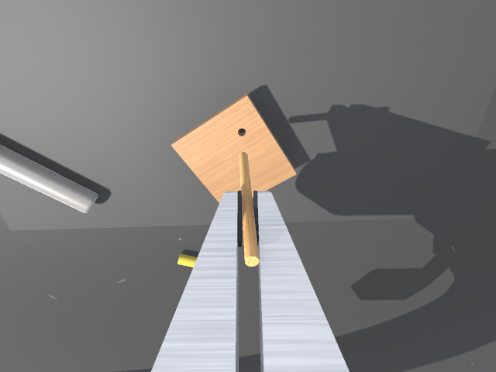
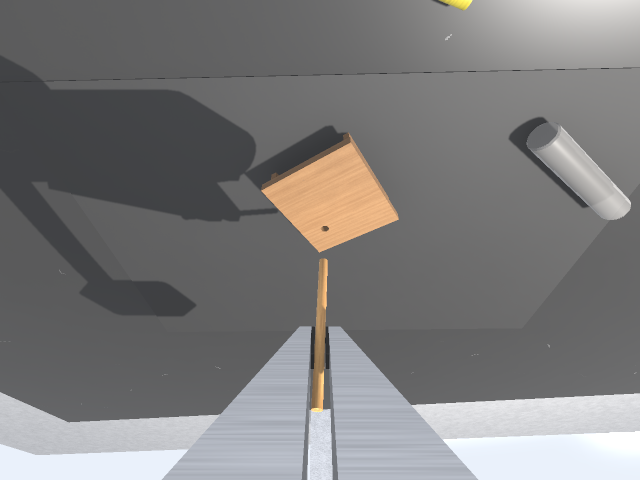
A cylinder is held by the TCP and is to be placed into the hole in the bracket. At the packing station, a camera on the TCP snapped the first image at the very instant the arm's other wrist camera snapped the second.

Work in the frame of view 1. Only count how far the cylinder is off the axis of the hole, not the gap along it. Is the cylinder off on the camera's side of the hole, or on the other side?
the other side
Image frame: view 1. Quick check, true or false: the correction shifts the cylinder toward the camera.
True
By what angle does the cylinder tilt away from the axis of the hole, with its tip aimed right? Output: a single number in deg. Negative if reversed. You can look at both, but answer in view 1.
-2
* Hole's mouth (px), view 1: (241, 132)
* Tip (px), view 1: (243, 155)
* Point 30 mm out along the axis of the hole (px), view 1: (241, 156)
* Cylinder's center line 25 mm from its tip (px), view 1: (245, 182)
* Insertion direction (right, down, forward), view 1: [-0.01, -0.54, 0.84]
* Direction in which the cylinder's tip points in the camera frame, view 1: [-0.05, -0.54, 0.84]
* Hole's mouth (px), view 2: (324, 228)
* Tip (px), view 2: (323, 261)
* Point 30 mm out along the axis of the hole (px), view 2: (325, 271)
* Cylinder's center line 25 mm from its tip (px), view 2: (321, 303)
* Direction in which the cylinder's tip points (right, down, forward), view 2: [0.04, -0.72, 0.70]
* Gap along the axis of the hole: 25 mm
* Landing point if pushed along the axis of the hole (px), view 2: (323, 225)
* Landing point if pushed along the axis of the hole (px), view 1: (243, 136)
